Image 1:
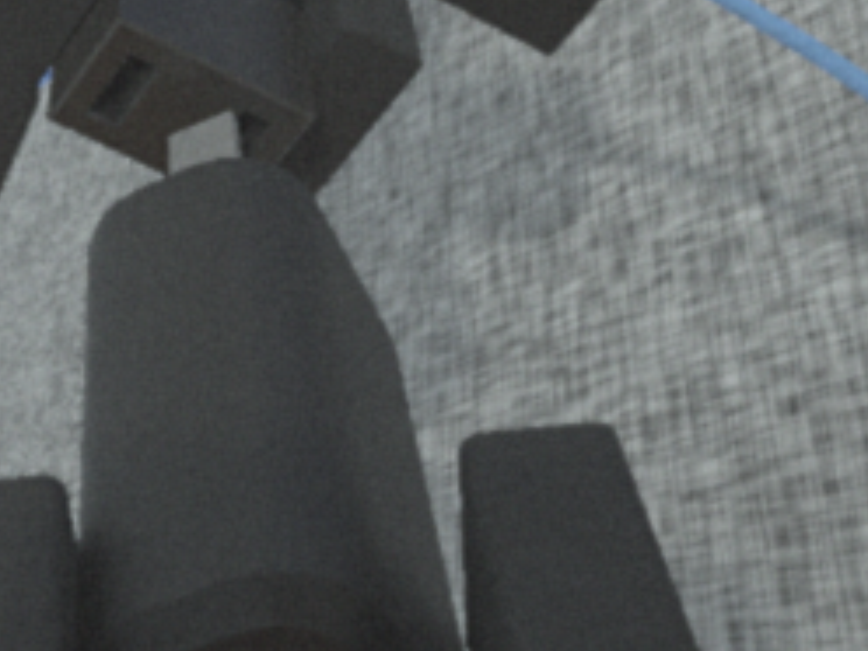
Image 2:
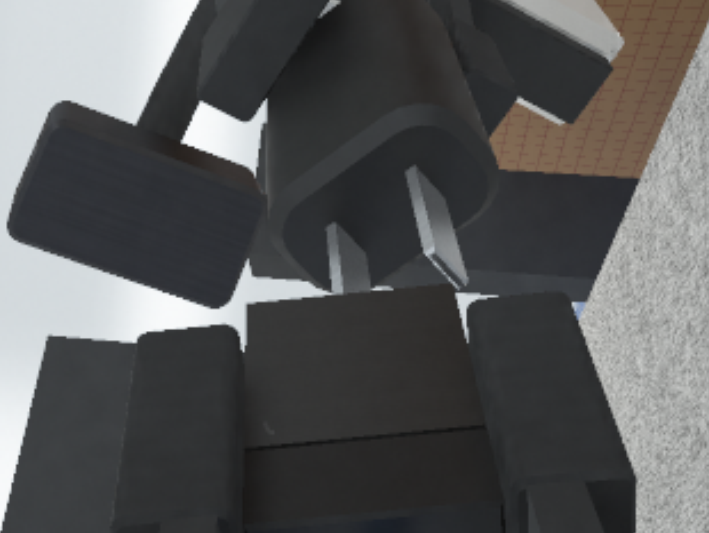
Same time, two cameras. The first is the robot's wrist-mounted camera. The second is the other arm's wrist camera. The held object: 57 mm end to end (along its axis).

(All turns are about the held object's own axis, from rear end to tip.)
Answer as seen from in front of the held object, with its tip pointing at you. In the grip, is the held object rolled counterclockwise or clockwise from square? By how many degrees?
clockwise, 20°

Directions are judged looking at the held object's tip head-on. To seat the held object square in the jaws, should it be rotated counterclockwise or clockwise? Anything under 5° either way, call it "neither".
counterclockwise
